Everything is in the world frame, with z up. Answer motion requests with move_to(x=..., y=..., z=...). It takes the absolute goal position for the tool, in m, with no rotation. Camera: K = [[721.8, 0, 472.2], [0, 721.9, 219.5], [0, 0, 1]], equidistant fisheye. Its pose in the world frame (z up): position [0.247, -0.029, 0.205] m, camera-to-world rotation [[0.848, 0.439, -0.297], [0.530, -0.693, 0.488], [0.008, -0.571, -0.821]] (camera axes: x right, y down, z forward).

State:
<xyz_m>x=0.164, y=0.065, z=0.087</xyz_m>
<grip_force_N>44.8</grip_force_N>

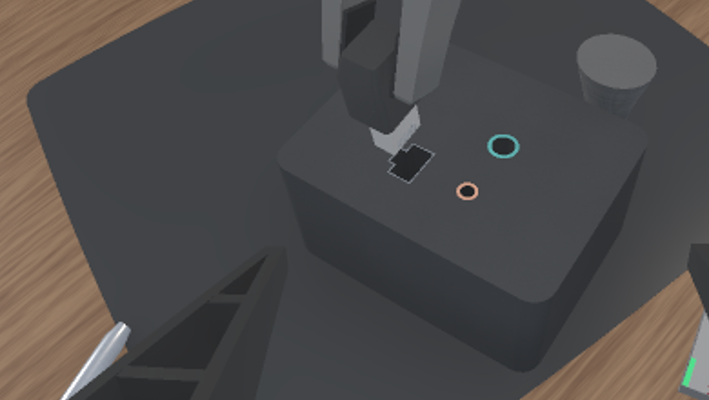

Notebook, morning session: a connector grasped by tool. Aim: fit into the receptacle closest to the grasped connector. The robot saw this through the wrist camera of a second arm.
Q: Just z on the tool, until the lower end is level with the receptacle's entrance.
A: move_to(x=0.164, y=0.065, z=0.071)
